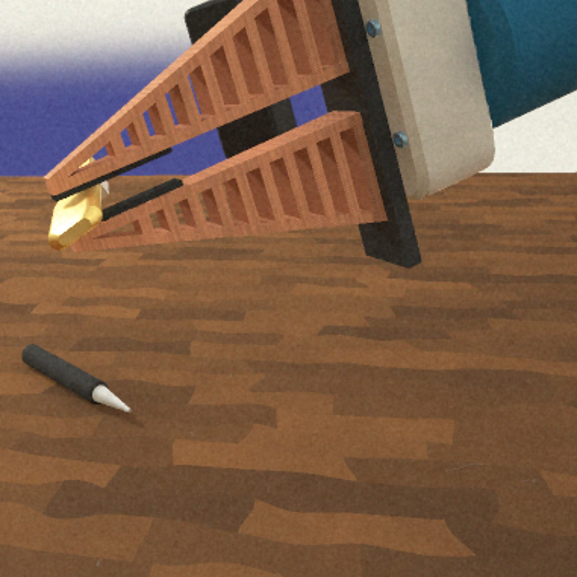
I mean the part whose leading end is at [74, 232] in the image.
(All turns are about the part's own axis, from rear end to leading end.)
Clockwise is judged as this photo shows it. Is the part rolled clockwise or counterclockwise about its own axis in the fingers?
Counterclockwise
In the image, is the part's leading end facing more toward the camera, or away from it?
Toward
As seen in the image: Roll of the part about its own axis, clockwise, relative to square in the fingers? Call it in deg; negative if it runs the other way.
-17
